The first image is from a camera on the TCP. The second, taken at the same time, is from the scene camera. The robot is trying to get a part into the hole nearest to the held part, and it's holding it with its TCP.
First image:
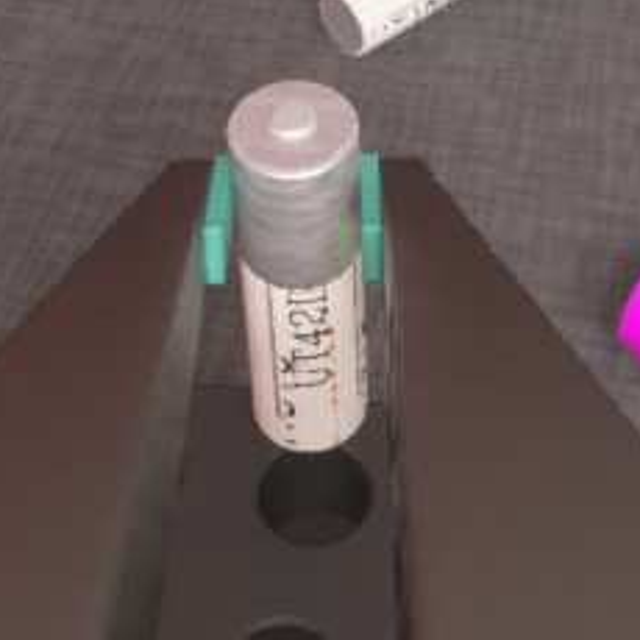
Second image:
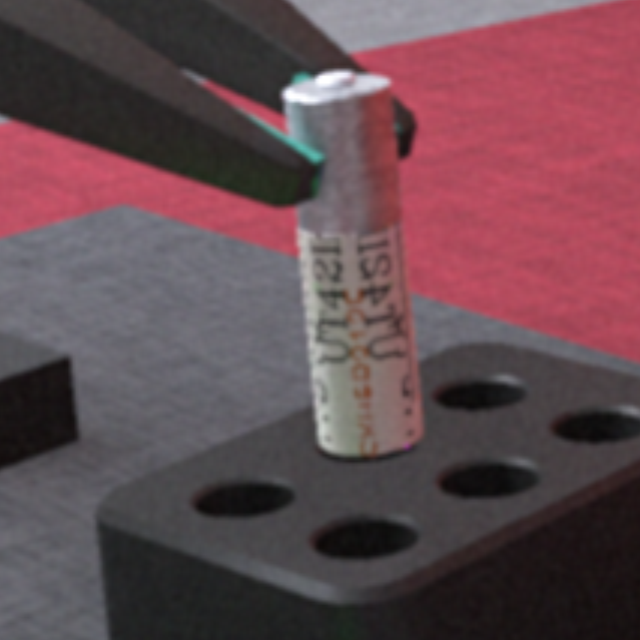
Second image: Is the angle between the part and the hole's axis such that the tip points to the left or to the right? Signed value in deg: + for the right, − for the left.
1

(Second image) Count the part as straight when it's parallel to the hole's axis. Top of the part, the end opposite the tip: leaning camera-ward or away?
Away

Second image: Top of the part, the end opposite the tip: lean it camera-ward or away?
Camera-ward

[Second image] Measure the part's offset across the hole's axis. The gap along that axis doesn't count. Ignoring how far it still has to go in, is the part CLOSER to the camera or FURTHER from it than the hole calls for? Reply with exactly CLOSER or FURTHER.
CLOSER

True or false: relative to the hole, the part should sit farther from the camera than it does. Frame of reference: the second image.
True
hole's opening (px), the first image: [314, 489]
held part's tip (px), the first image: [310, 402]
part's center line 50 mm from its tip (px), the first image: [292, 125]
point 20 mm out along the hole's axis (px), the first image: [310, 392]
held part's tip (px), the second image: [372, 439]
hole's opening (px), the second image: [366, 536]
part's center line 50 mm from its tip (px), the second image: [337, 85]
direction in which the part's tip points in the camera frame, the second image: [0.08, 0.98, 0.20]
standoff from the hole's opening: 15 mm
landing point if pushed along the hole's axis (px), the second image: [380, 539]
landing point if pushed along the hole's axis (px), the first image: [313, 473]
